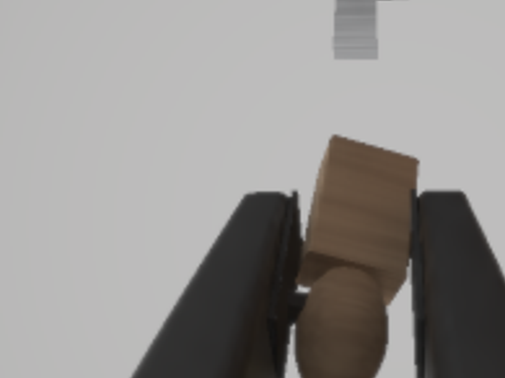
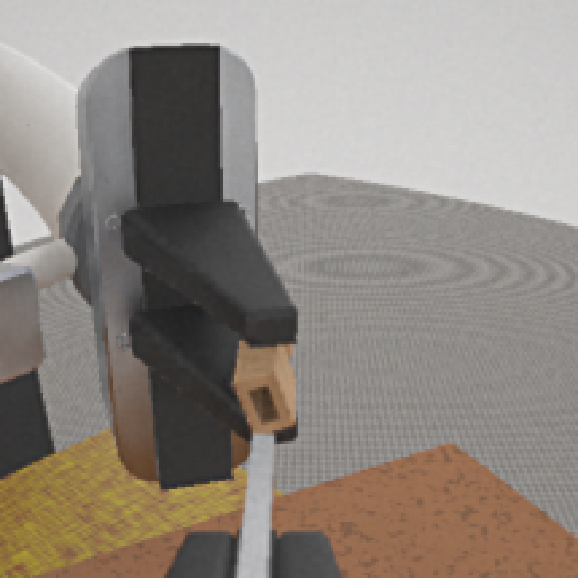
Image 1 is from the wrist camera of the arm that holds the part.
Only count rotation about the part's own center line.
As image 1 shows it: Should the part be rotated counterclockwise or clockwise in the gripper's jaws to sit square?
Counterclockwise
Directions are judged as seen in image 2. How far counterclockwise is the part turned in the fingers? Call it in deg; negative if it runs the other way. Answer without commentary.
18
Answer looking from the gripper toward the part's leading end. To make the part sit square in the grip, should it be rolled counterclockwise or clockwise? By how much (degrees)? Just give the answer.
Counterclockwise, 18°
